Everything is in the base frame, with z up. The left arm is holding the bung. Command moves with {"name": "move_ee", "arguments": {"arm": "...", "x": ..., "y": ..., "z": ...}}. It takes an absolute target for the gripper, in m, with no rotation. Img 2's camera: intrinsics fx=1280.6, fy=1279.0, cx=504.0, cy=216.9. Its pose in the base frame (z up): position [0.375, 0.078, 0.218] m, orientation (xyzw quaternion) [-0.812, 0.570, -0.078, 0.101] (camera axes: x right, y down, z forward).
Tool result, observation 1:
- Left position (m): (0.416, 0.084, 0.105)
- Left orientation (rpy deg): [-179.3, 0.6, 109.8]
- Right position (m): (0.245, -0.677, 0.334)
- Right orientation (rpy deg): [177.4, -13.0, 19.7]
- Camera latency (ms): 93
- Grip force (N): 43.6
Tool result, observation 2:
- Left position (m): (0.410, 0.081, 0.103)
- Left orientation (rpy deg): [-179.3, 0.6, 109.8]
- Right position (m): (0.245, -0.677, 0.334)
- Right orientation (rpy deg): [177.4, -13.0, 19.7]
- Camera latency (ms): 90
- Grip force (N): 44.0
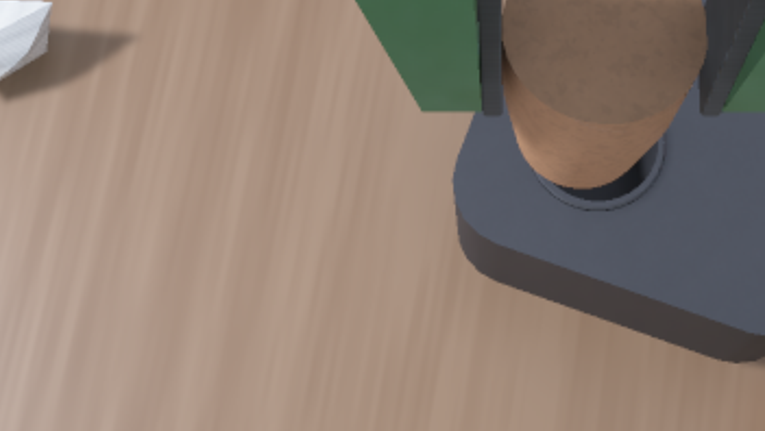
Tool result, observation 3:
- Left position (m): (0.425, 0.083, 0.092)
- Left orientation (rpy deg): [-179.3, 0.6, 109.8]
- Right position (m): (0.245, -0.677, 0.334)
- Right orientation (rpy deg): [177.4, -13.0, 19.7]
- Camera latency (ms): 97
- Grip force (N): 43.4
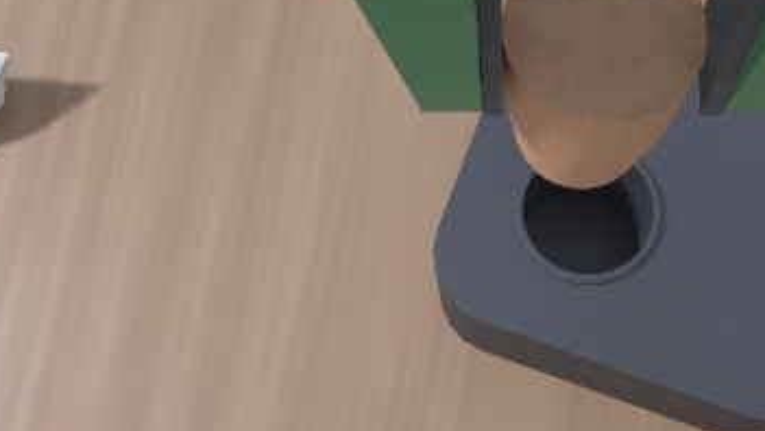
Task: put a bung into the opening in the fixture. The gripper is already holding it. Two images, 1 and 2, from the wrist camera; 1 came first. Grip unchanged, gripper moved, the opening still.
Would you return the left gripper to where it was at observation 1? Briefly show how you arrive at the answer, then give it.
Now at (0.425, 0.083, 0.092)
Move by (-0.009, 0.001, 0.013)
x: 0.425 - 0.009 = 0.416
y: 0.083 + 0.001 = 0.084
z: 0.092 + 0.013 = 0.105
Final answer: {"name": "move_ee", "arguments": {"arm": "left", "x": 0.416, "y": 0.084, "z": 0.105}}
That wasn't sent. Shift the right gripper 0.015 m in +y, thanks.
{"name": "move_ee", "arguments": {"arm": "right", "x": 0.245, "y": -0.662, "z": 0.334}}
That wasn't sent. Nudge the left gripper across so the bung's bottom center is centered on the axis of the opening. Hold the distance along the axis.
{"name": "move_ee", "arguments": {"arm": "left", "x": 0.427, "y": 0.079, "z": 0.092}}
